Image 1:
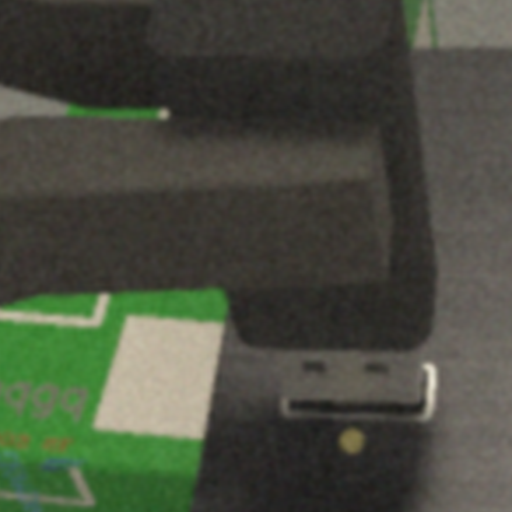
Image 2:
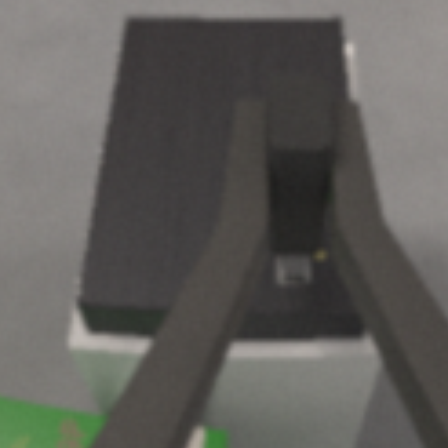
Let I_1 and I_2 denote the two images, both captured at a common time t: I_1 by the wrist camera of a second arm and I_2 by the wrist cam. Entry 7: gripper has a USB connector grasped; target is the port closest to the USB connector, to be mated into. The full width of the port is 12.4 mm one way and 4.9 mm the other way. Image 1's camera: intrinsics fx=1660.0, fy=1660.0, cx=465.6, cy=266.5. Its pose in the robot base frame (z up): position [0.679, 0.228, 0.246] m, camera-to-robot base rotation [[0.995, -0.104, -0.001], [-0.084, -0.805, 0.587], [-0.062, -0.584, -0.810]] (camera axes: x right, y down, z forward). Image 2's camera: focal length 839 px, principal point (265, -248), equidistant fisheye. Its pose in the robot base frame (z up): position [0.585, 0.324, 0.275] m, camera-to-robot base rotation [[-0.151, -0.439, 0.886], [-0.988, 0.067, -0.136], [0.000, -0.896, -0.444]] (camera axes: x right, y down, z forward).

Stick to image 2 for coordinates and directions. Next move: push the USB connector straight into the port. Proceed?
Yes. It's lined up and straight, so slide it straight in.
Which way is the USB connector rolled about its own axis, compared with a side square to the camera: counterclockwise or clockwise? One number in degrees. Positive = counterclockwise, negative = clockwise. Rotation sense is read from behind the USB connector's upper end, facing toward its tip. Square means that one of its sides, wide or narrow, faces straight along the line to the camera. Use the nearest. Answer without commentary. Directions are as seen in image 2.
3
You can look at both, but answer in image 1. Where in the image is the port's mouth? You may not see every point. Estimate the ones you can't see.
(358, 390)
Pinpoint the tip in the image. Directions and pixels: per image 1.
(355, 380)
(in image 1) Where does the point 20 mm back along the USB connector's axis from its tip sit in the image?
(325, 244)
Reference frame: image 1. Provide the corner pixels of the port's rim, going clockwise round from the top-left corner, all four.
(293, 365), (430, 368), (426, 416), (286, 412)
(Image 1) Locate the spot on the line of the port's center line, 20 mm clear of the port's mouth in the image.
(329, 257)
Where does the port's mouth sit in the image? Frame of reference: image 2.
(293, 255)
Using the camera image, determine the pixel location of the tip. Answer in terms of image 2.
(293, 252)
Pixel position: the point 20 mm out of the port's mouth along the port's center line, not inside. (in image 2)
(296, 203)
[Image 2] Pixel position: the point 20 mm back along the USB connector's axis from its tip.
(295, 200)
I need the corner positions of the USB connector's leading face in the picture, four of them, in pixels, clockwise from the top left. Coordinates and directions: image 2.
(281, 228), (303, 227), (305, 277), (282, 278)
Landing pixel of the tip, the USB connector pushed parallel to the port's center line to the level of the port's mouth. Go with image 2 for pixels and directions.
(293, 256)
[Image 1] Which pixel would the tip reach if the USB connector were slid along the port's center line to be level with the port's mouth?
(357, 389)
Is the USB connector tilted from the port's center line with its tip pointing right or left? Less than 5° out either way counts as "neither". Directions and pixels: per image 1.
neither
